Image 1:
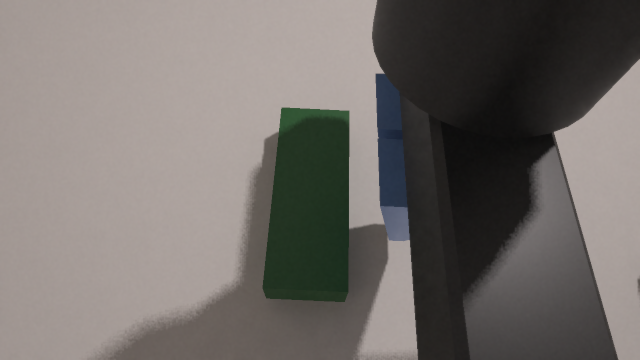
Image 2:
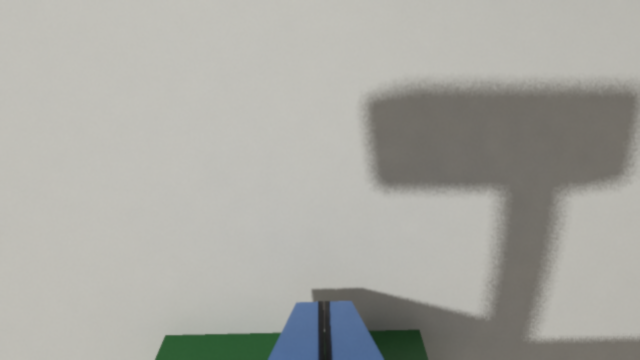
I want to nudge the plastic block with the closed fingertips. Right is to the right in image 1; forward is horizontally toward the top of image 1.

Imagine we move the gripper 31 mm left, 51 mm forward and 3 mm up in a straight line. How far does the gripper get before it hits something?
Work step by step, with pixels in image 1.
Path of the gripper's tip: (394, 224) to (321, 121)
Height above the table: 9 mm to 11 mm
After 30 mm, a finger hits the plastic block at (348, 144).
Answer: About 30 mm
